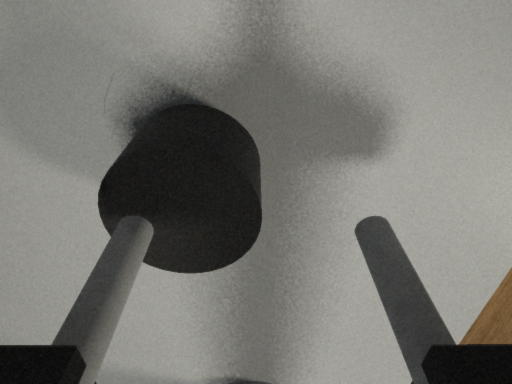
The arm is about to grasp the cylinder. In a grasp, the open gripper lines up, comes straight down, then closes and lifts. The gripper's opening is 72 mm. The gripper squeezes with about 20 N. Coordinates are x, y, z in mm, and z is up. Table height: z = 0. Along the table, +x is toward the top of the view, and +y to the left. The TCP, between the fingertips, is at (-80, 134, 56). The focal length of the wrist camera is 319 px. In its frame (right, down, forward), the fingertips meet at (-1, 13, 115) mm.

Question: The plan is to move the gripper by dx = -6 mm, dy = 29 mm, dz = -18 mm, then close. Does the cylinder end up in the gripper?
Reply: Yes
